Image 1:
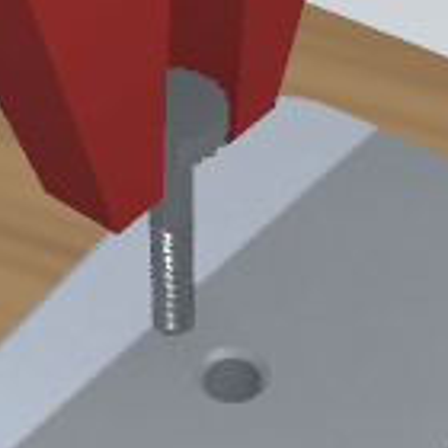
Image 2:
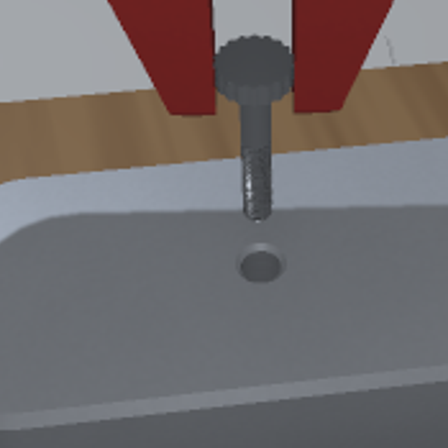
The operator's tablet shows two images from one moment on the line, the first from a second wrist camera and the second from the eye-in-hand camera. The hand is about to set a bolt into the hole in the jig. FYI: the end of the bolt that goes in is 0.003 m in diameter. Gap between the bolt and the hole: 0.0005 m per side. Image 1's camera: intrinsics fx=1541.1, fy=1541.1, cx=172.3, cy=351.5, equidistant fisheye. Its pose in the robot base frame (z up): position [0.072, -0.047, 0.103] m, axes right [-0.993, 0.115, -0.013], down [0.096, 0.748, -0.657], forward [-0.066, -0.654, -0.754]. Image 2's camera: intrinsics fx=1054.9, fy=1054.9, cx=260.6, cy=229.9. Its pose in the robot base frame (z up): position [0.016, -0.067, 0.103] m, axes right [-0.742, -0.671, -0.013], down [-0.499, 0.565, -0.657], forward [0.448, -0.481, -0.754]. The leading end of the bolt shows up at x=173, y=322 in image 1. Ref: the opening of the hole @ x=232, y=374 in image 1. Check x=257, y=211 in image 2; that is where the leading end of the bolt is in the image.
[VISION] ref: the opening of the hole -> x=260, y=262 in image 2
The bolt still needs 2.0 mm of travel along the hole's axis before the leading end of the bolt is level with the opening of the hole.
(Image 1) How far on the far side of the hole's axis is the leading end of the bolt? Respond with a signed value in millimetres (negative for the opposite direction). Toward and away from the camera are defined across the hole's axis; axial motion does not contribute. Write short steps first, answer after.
Image 1: leading end at x=173, y=322, hole at x=232, y=374
Image 2: leading end at x=257, y=211, hole at x=260, y=262
Let g be the gap along the axis, d the offset away from image 1's camera, and s the offset to the right in image 1
s ≈ -4.1 mm
In image 1 it looks 3.5 mm out along the axis: 0.65 g + 0.76 d + 0.02 s = 3.5
In image 2 it looks -0.2 mm across the axis (right is positive): 0.77 d + 0.64 s = -0.2
Solving: g = 1.8 mm, d = 3.1 mm
Answer: +3.1

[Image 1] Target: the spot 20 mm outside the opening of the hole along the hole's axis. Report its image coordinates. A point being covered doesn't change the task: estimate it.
x=237, y=158

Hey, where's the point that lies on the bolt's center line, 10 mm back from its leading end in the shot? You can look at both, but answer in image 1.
x=171, y=218

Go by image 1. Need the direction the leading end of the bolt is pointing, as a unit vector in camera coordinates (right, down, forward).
[0.01, 0.66, 0.75]

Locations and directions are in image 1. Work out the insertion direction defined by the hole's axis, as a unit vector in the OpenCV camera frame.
[0.01, 0.66, 0.75]

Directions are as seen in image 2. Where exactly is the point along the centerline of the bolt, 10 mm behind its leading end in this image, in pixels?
x=256, y=140

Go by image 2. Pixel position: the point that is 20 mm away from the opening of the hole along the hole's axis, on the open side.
x=257, y=114

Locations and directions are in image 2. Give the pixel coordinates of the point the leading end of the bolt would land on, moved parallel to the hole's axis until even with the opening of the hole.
x=258, y=224

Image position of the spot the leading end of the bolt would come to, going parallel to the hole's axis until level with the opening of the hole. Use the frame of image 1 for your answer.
x=173, y=340

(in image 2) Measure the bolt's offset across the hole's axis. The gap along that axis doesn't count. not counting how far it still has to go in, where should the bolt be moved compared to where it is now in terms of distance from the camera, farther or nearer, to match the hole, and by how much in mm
nearer, 5.2 mm

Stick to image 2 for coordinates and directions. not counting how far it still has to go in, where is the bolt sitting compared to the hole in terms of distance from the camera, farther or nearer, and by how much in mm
farther, 5.2 mm
